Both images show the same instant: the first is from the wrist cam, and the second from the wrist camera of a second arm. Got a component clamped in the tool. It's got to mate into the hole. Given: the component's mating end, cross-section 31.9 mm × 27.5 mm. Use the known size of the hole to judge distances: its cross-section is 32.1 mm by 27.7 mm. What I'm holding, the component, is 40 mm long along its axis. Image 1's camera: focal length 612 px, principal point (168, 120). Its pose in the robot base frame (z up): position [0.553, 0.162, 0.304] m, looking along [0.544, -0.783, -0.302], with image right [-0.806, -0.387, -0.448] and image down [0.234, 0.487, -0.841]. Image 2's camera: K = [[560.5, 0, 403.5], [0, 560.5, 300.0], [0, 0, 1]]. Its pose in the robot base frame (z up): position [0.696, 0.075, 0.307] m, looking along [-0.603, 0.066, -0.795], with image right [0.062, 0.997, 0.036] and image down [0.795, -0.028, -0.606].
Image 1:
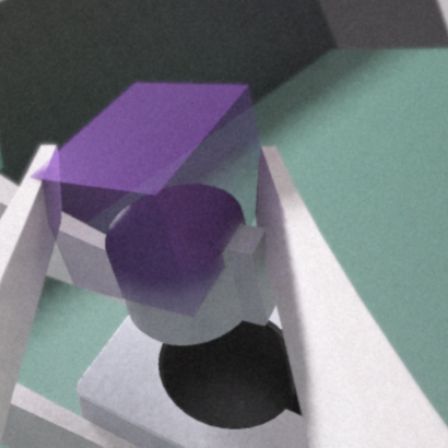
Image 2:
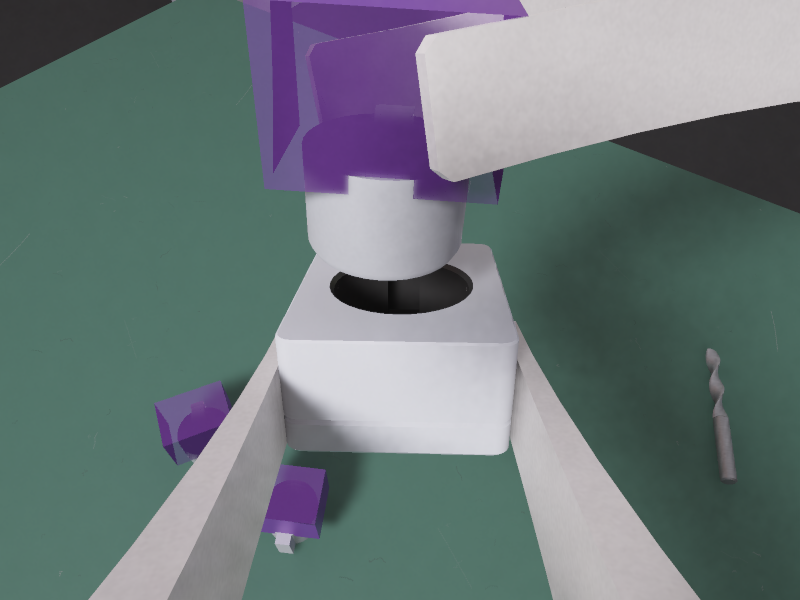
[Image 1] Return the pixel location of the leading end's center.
(193, 294)

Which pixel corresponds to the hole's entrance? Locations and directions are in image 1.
(228, 362)

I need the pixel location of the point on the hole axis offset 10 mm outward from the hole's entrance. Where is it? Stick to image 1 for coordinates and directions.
(230, 329)

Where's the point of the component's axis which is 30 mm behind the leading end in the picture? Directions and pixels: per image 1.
(157, 174)

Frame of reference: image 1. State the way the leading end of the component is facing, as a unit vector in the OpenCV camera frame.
[0.24, 0.86, 0.45]

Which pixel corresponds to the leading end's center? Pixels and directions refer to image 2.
(385, 238)

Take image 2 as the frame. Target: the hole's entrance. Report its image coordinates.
(401, 282)

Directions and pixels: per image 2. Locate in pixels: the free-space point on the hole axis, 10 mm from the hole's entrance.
(401, 236)

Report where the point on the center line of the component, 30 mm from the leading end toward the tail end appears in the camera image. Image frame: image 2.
(390, 64)

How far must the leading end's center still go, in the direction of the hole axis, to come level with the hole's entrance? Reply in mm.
12.7 mm

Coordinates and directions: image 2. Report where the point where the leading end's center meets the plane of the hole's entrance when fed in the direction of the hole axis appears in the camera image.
(386, 302)

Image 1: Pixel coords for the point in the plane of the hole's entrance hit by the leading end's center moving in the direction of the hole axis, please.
(193, 335)

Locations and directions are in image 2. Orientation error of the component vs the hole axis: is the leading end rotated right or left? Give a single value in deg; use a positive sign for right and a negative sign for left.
-3

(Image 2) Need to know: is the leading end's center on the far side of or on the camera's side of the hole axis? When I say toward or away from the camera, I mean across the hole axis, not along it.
Camera's side

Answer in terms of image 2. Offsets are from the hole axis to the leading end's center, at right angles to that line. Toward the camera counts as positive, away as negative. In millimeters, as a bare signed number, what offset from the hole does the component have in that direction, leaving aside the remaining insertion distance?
9.4

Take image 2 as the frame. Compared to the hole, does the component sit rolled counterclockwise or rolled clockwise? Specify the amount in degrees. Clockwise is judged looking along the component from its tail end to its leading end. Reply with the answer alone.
Clockwise, 1 degree

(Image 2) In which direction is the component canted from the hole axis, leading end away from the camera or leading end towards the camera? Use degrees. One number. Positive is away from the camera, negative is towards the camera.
13

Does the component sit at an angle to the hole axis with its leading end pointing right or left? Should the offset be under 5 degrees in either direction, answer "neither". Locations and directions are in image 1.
Right

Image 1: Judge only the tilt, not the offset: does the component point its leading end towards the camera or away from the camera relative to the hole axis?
Towards

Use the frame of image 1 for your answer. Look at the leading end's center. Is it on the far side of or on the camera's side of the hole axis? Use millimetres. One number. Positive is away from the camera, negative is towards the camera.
6.2

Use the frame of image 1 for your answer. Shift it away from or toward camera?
Toward

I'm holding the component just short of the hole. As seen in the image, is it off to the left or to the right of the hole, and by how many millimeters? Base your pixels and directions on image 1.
To the left, 7.6 mm

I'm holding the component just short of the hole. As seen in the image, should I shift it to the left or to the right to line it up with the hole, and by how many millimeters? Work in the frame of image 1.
To the right, 7.6 mm
